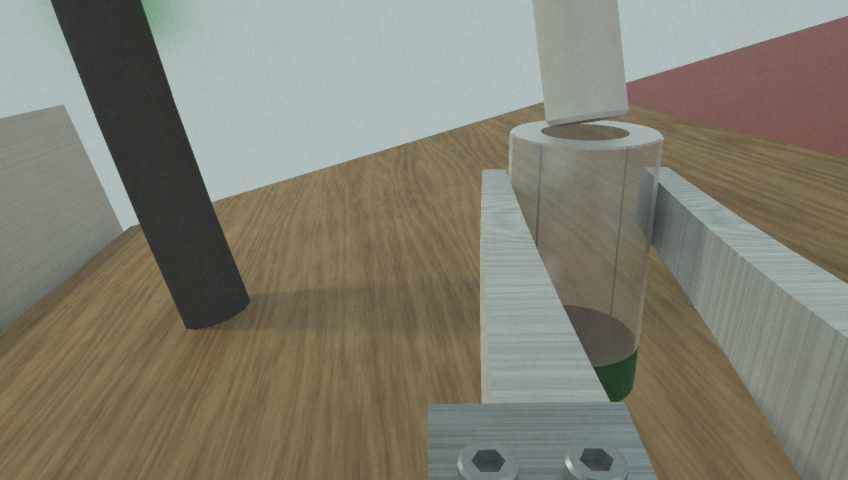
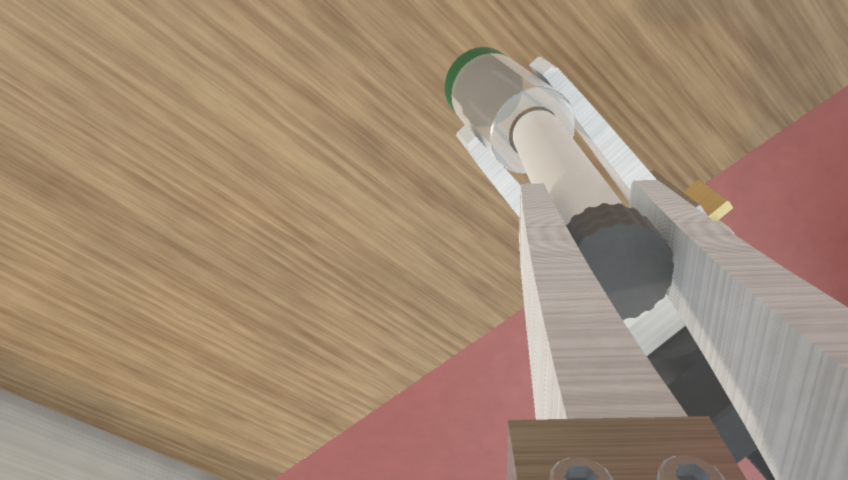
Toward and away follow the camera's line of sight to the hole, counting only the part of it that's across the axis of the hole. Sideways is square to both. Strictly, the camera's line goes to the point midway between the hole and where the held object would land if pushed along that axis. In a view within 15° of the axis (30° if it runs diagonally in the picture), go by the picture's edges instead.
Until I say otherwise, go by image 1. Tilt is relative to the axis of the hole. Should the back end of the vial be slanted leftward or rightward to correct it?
It should be slanted rightward.
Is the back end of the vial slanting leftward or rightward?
It slants leftward.
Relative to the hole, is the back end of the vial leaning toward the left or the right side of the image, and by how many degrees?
Toward the left side, 10 degrees
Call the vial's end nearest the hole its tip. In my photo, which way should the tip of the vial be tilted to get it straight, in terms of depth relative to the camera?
Away from the camera
